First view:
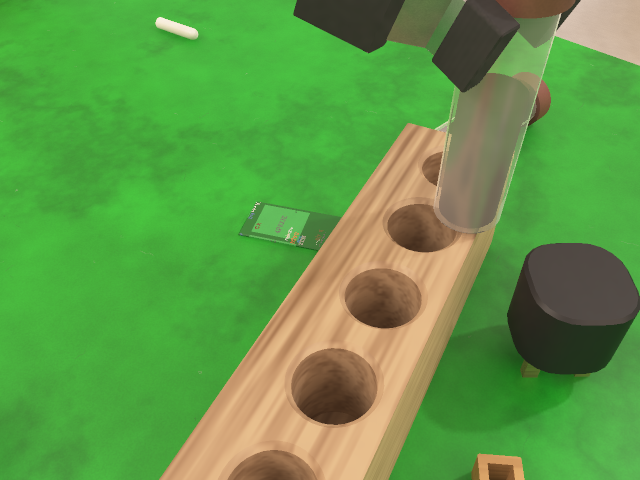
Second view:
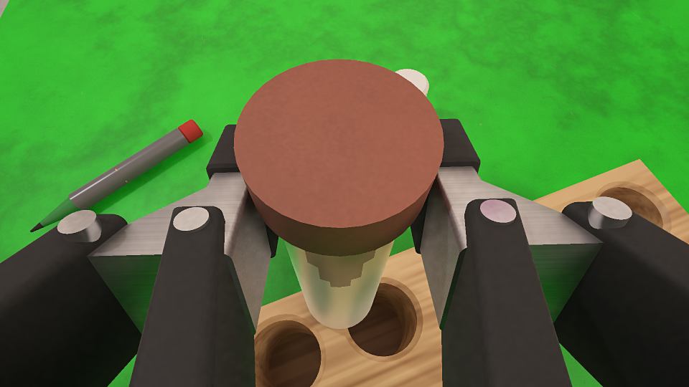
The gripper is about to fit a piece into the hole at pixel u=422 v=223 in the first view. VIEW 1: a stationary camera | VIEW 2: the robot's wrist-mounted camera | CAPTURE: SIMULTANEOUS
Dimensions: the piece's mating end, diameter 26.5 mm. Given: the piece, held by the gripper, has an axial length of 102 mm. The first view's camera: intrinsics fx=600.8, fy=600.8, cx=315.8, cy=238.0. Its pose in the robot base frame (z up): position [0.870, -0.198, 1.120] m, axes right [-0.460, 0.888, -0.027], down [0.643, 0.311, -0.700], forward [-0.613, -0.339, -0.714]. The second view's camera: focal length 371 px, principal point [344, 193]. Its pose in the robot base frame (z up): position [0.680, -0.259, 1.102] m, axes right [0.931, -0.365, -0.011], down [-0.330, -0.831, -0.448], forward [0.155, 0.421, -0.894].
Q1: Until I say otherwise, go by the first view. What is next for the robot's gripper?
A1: Tilt the piece's back end 2.2 degrees away from the viewer, pivoting on its tip. Shift the piece 16.2 mm to the left and 9.0 mm toward the viewer. Then guide it straight in.
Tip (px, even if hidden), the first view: [466, 210]
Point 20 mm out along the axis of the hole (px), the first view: [427, 185]
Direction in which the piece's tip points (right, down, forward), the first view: [0.02, 0.67, 0.74]
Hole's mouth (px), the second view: [381, 317]
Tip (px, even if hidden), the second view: [339, 294]
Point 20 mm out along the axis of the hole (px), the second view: [386, 308]
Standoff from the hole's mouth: 2.2 mm
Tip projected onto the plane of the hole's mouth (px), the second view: [339, 295]
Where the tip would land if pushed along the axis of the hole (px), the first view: [465, 215]

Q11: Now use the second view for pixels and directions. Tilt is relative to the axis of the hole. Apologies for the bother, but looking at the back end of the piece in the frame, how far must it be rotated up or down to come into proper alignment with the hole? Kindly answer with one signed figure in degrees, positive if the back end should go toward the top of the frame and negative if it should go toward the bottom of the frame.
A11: -2.1°

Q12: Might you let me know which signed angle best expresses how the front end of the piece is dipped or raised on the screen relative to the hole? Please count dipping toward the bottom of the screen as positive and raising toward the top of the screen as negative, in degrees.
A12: +2.1°
